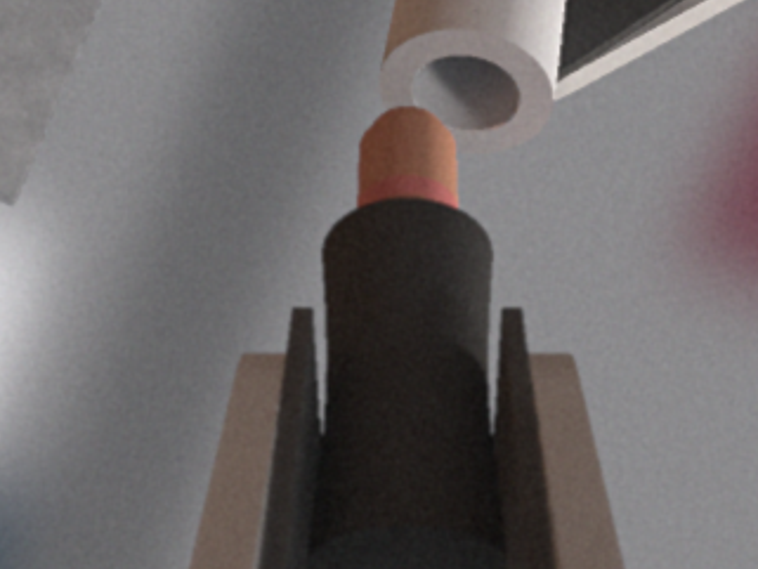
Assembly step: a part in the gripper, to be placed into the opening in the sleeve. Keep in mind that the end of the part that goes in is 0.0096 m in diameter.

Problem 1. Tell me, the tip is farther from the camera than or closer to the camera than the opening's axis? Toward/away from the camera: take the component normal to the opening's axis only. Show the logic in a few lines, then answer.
Tip at (407, 133), opening at (465, 95)
Gap along the axis ≈ 5.3 mm
Pushed straight in, it lands at (414, 93)
Its miss has a component of 6.9 px farther from the camera
Scale that way ≈ 6.79 px/mm
Offset = 6.9 / 6.79 = 1.0 mm
=> farther

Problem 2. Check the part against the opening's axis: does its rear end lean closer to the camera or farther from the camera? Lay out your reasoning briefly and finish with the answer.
If it were straight, the part would be seen about 50° from end-on
It's seen about 43° from end-on
Its rear end leans 50 - 43 = 7° closer to the camera, so its tip points farther from the camera
=> closer

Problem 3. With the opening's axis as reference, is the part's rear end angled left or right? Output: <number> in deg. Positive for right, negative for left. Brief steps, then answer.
Tip at (407, 133)
30 mm back along its center line: (407, 378)
If it were straight, that would be at (357, 395)
The difference has a component of 45.8 px right
At about 11.64 px/mm, that's 45.8 / 11.64 = 3.9 mm
Its rear end leans asin(3.9 / 30) = 7° that way, so its tip points left
=> 7

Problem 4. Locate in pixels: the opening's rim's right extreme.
(518, 104)

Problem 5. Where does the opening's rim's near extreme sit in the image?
(473, 57)

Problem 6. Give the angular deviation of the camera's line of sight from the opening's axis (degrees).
48

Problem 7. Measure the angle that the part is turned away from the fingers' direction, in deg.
15

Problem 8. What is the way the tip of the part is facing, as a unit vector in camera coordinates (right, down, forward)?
[-0.01, -0.81, 0.59]
